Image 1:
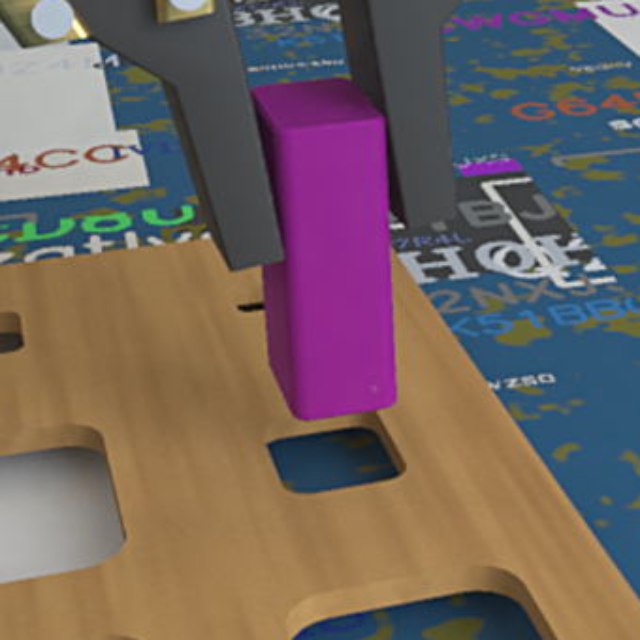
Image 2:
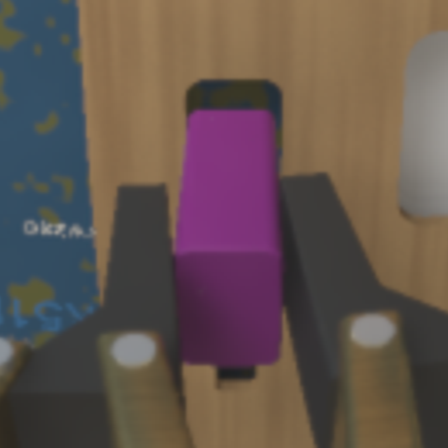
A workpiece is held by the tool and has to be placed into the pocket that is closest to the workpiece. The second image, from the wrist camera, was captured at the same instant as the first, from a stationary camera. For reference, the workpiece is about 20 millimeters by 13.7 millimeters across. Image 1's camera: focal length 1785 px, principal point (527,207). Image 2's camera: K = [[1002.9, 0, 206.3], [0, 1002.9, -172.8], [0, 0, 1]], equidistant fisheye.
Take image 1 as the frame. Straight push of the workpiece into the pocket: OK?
Yes. It's lined up and straight, so slide it straight in.

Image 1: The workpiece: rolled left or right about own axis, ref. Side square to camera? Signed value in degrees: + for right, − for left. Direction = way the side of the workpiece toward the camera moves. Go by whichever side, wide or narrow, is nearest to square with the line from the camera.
+11
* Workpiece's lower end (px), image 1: (331,383)
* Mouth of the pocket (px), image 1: (331,447)
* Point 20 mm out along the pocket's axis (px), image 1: (323,309)
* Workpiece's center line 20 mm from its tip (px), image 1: (322,241)
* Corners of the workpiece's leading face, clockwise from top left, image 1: (269,361), (362,347), (396,407), (298,423)
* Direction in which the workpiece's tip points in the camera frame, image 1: [0.02, 0.94, 0.35]
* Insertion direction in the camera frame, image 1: [0.01, 0.93, 0.36]
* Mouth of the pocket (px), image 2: (234,139)
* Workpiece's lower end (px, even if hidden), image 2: (231,163)
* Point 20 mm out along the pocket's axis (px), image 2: (233,201)
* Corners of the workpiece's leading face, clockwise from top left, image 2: (190,111), (272,110), (271,211), (193,212)
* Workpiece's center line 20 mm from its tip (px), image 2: (230,232)
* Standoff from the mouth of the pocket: 9.7 mm
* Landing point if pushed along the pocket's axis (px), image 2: (232,134)
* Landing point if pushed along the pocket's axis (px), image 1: (335,449)
